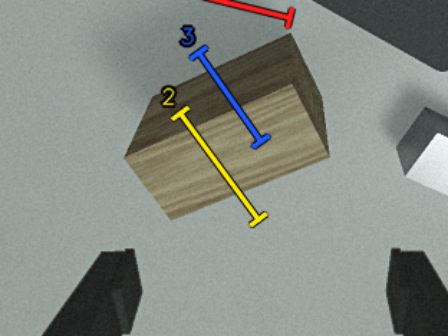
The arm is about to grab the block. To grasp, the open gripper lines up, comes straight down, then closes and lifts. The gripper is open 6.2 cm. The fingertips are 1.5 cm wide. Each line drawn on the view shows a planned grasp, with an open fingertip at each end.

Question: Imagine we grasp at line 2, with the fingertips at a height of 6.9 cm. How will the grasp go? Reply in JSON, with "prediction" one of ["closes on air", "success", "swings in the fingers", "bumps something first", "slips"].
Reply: {"prediction": "closes on air"}
